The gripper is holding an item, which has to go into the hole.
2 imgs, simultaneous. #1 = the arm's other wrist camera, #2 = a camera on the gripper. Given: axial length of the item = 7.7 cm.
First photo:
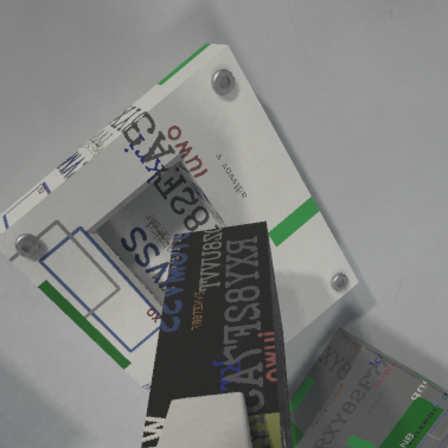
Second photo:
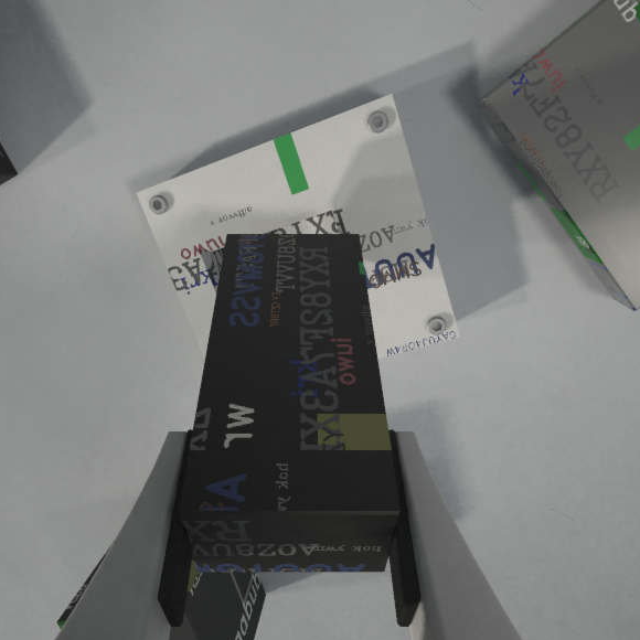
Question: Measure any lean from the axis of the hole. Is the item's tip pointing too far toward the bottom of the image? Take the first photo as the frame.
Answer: No
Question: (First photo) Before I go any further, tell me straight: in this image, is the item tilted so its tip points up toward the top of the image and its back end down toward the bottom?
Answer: Yes
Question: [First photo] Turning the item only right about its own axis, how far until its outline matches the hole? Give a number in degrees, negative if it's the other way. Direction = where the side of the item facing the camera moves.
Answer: -21.3
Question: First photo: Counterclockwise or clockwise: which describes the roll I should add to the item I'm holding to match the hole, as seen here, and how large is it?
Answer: Counterclockwise, 21.3°.
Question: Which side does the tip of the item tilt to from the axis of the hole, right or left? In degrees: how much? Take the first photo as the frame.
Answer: Right, 22.7 degrees
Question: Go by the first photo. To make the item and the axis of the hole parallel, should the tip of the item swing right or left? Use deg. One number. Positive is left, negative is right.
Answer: 22.7
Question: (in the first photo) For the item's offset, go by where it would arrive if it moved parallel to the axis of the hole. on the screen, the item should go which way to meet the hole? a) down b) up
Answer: b
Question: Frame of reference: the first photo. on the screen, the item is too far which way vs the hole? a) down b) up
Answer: a
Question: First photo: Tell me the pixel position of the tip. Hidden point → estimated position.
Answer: [232, 285]
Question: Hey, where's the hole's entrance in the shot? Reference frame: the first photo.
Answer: [186, 255]
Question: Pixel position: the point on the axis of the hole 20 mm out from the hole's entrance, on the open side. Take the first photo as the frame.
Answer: [213, 282]
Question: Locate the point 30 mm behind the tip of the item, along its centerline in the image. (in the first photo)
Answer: [231, 370]
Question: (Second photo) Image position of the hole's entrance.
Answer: [282, 276]
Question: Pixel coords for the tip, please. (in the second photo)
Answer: [293, 267]
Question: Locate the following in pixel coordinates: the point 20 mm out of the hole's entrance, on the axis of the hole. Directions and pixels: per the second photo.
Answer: [269, 292]
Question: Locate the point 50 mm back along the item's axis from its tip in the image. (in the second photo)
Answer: [291, 415]
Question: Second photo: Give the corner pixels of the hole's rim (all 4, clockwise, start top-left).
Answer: [207, 253], [330, 210], [359, 300], [239, 336]
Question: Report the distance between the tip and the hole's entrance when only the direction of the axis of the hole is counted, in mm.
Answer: 15 mm
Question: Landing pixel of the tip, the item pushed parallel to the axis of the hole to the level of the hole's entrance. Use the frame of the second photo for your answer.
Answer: [301, 257]
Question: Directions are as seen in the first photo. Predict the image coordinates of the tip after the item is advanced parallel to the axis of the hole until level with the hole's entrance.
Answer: [211, 266]
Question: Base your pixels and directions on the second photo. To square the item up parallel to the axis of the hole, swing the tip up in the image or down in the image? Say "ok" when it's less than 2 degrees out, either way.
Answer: Down
